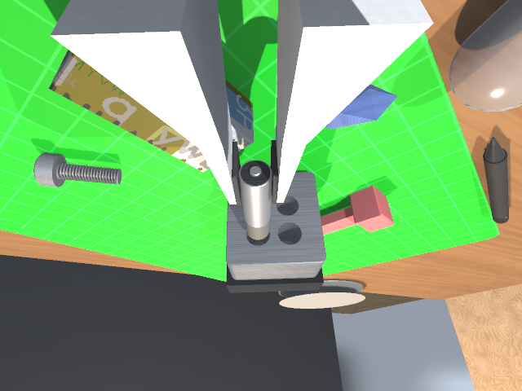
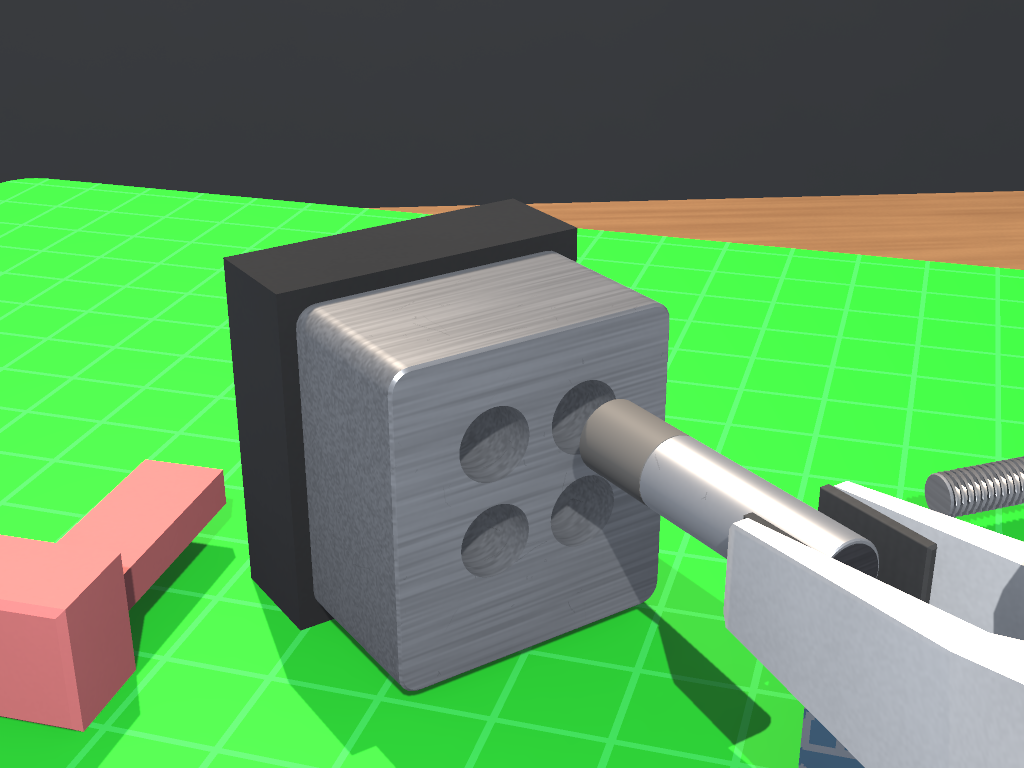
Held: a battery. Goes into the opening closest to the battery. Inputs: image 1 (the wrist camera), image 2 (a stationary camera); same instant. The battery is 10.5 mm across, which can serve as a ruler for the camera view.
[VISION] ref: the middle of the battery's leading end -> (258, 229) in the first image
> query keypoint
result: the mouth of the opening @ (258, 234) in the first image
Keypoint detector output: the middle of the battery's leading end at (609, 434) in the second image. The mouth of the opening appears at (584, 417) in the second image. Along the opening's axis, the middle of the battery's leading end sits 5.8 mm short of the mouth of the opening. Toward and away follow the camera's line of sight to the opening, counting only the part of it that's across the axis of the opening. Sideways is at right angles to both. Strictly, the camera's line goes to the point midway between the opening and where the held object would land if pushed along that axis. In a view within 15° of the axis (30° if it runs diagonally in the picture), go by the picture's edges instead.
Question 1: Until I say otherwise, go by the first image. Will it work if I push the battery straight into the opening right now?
Yes. It's lined up and straight, so slide it straight in.
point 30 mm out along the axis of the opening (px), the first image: (256, 203)
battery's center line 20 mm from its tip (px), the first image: (257, 208)
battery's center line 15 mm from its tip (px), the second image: (681, 479)
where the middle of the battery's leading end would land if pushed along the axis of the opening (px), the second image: (584, 418)
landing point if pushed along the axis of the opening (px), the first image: (258, 234)
